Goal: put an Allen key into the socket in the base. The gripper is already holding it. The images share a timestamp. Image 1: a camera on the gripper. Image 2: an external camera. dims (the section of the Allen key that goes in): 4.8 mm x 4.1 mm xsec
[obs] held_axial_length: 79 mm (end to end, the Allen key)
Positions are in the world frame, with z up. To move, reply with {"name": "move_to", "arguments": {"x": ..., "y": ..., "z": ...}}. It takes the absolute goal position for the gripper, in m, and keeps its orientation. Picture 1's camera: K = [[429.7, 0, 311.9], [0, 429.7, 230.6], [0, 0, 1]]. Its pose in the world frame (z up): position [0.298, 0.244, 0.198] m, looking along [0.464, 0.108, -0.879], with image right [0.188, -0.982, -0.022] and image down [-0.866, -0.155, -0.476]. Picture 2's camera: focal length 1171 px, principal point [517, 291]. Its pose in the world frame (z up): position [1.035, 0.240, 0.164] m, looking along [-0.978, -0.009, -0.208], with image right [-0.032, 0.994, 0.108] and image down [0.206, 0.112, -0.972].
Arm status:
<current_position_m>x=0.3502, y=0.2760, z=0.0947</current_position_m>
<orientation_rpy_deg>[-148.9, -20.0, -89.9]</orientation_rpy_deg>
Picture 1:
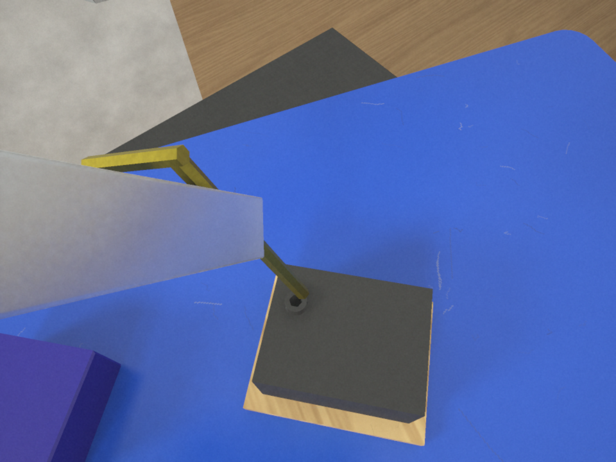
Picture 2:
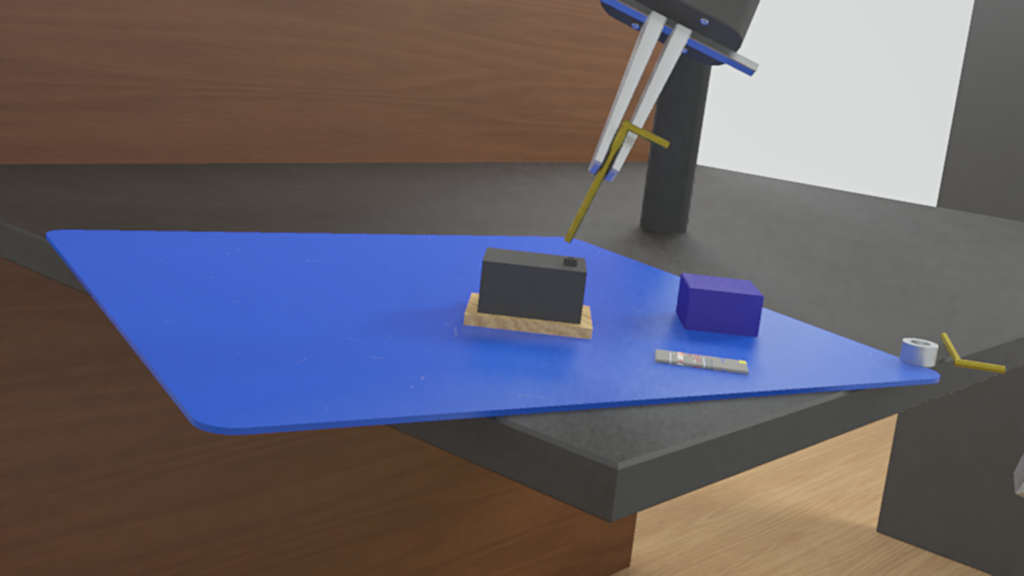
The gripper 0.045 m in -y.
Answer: {"name": "move_to", "arguments": {"x": 0.3502, "y": 0.2310, "z": 0.0947}}
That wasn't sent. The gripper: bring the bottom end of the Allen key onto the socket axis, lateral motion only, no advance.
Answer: {"name": "move_to", "arguments": {"x": 0.3502, "y": 0.2795, "z": 0.0947}}
